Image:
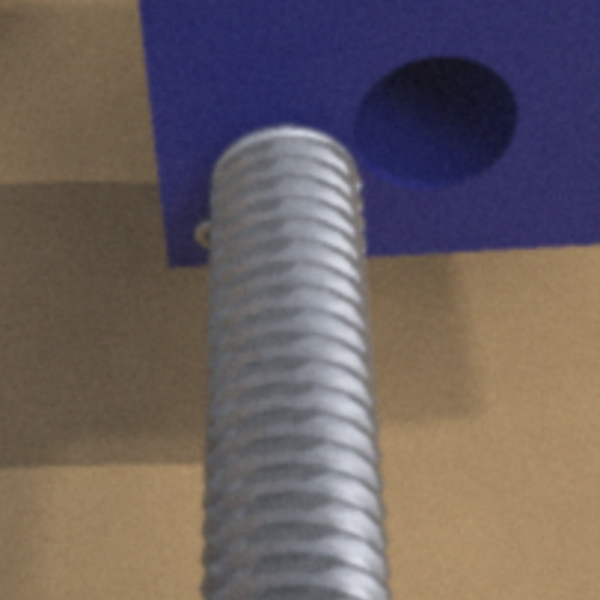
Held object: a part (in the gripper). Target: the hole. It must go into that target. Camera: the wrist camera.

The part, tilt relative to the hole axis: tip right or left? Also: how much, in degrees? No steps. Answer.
Right, 2.1°
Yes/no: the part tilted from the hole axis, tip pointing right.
Yes
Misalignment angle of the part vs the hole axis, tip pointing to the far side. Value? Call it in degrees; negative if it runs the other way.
-1.7
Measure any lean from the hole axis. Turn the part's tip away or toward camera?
away
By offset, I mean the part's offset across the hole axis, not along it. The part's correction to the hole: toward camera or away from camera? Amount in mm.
Toward camera, 3 mm.
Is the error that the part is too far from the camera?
Yes
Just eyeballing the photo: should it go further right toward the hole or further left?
It should go further right.
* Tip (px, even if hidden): (284, 181)
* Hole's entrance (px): (435, 125)
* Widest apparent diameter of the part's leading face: 136 px
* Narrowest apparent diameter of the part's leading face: 103 px
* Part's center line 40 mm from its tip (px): (293, 488)
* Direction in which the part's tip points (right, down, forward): [-0.01, -0.77, 0.64]
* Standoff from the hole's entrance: 1 mm
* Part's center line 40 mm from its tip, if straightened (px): (308, 477)
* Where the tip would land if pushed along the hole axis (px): (284, 172)
